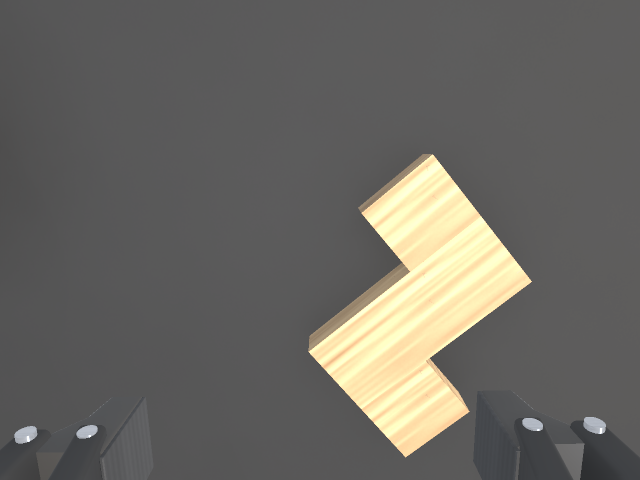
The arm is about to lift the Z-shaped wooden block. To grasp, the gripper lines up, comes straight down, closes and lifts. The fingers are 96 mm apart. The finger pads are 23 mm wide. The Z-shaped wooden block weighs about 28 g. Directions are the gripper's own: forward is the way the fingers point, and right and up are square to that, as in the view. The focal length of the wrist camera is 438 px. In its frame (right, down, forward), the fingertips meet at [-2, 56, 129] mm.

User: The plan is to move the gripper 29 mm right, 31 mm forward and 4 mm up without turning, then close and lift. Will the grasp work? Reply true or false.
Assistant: true

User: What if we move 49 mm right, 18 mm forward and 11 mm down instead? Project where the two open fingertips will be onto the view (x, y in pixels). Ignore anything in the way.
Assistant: [317, 423] and [598, 418]

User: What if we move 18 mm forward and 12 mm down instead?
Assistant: [173, 429] and [454, 425]
